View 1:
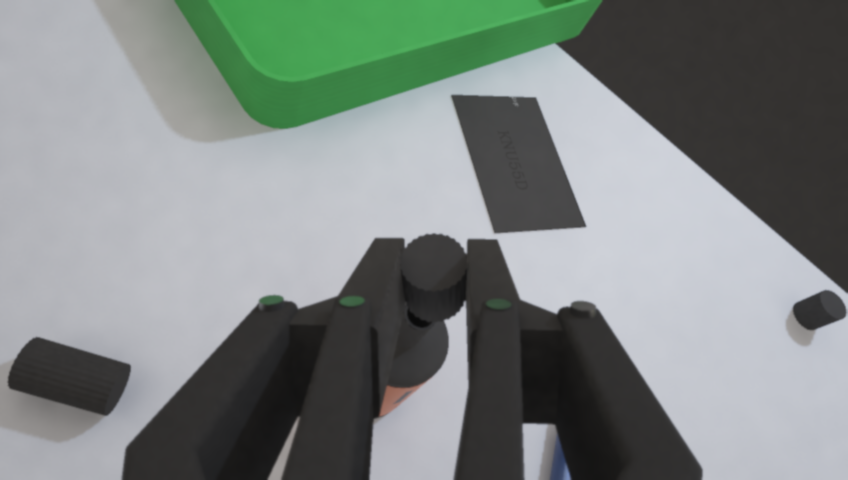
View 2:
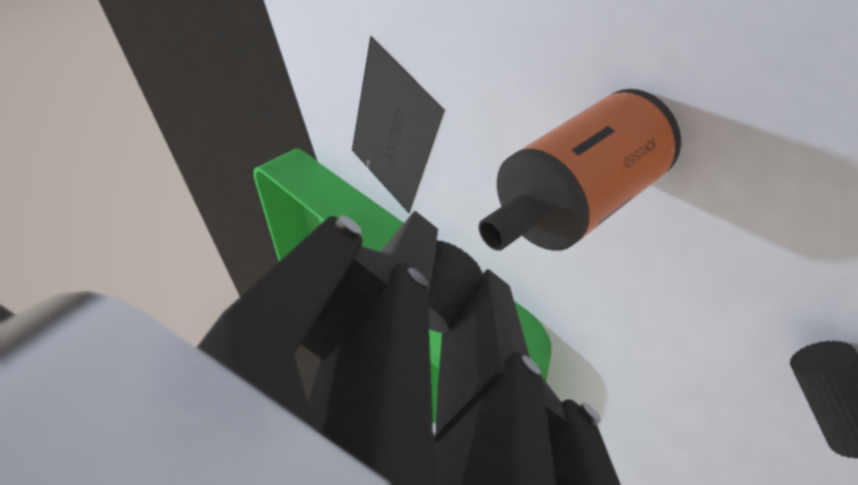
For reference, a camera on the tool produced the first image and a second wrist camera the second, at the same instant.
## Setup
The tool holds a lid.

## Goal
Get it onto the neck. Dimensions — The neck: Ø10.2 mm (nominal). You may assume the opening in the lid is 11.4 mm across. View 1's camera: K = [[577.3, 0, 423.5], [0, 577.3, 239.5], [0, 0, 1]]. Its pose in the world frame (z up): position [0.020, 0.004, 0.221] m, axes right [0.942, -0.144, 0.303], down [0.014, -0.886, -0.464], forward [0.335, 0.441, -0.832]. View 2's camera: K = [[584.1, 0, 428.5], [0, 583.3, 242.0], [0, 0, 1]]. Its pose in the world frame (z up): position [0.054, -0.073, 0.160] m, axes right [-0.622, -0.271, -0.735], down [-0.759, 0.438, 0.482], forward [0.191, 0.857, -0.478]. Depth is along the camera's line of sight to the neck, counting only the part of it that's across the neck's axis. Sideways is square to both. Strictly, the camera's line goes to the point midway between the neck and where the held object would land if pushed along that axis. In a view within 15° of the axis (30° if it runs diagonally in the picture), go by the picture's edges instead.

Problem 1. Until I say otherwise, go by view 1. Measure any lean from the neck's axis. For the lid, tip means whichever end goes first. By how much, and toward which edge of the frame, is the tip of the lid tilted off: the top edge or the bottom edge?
4.0° toward the bottom edge

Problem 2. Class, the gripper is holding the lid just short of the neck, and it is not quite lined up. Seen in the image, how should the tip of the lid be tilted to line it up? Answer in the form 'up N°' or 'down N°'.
up 4.0°

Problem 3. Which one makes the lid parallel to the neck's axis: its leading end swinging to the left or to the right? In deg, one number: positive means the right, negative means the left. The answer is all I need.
-19.9

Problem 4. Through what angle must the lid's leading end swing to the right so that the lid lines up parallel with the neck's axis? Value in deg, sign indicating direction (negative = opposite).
-19.9

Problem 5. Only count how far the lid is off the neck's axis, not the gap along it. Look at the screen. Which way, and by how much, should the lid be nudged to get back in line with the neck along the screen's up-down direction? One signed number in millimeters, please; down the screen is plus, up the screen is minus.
+0.7 mm
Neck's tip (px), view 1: (420, 314)
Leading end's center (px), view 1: (435, 294)
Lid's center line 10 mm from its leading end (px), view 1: (434, 276)
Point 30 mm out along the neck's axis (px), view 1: (456, 271)
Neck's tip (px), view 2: (491, 235)
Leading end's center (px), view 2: (454, 260)
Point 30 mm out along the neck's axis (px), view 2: (409, 292)
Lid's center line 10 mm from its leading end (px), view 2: (435, 290)
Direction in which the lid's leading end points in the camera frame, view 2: [0.52, -0.75, 0.41]
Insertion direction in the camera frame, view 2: [0.73, -0.48, 0.48]
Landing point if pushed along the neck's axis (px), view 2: (489, 236)
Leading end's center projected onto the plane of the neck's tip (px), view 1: (420, 311)
